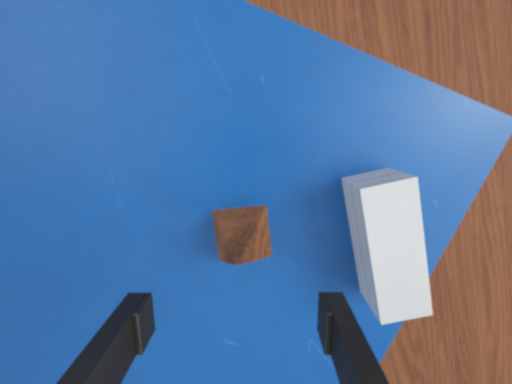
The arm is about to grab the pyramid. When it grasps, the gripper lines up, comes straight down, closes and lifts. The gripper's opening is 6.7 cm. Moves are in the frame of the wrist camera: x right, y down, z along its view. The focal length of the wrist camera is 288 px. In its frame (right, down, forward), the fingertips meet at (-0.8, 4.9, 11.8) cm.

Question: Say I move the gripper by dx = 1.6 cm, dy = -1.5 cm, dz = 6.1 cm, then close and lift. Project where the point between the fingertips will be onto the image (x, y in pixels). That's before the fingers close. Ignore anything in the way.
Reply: (267, 245)

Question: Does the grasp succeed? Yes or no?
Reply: Yes
